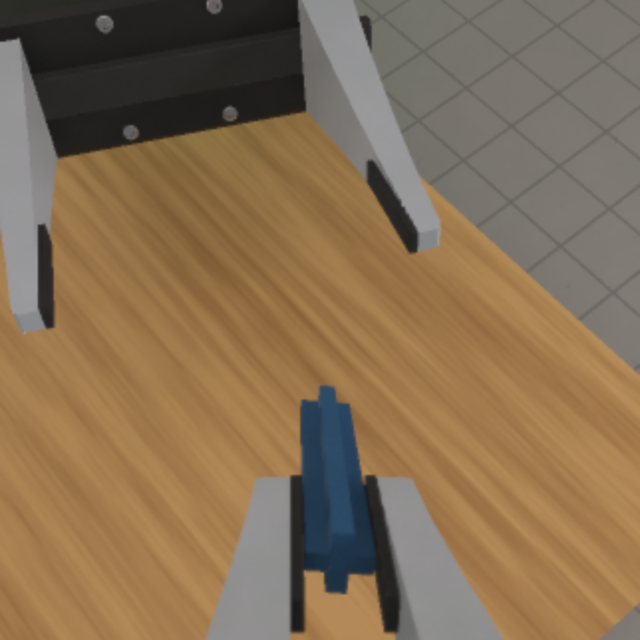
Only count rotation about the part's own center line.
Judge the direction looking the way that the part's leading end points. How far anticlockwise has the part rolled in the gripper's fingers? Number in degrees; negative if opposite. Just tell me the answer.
-5
